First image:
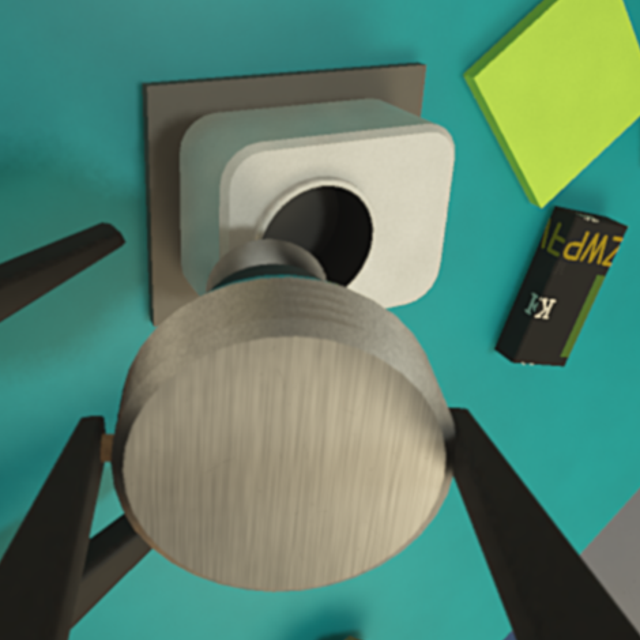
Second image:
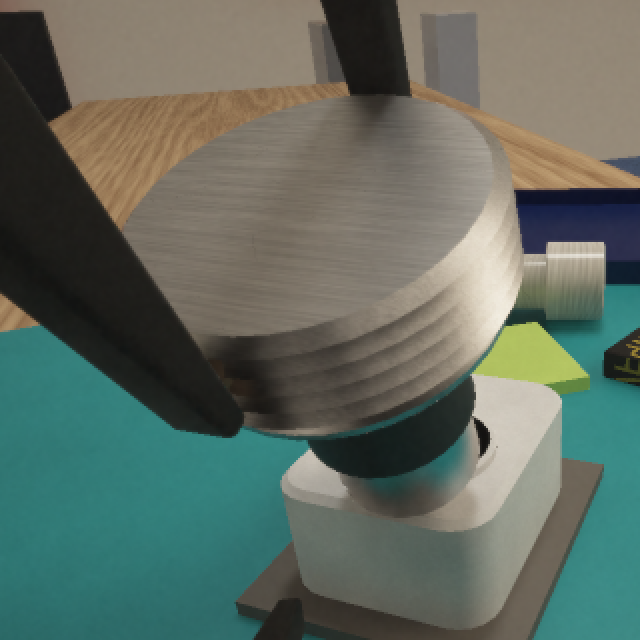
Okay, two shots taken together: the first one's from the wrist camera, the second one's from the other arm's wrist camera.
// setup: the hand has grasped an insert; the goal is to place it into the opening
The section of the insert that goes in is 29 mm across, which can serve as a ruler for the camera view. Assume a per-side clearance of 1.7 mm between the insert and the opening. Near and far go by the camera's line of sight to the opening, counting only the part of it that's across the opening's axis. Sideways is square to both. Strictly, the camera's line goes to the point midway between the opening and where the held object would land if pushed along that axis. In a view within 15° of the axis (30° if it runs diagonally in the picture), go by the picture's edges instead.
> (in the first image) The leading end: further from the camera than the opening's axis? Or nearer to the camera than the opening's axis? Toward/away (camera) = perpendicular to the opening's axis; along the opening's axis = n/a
nearer
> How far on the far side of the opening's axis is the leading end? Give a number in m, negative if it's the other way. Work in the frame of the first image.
-0.0071
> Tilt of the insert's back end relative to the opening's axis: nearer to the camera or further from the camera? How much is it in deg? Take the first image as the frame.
nearer, 16°
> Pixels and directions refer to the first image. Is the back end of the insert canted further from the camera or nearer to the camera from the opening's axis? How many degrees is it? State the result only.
nearer, 16°
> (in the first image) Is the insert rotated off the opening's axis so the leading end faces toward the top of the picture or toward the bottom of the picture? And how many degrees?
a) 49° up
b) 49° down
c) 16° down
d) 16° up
d
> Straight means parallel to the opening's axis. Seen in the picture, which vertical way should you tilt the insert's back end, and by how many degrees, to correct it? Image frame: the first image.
Up, 16°
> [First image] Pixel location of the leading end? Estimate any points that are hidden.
(266, 291)
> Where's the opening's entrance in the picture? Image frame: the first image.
(317, 246)
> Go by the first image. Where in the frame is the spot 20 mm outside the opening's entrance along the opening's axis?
(359, 280)
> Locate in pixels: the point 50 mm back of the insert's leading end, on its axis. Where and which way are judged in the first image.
(279, 423)
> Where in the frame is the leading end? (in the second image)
(411, 460)
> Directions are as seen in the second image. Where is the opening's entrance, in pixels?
(420, 440)
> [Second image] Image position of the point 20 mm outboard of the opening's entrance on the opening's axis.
(413, 362)
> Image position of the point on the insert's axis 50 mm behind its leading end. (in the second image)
(334, 272)
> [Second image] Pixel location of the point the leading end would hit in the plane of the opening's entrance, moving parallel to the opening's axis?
(414, 484)
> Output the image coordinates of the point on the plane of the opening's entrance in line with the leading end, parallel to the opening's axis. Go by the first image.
(255, 281)
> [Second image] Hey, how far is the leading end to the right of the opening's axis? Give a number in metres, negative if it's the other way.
-0.0024
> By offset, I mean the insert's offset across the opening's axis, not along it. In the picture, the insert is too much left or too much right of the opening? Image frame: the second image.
Too much left
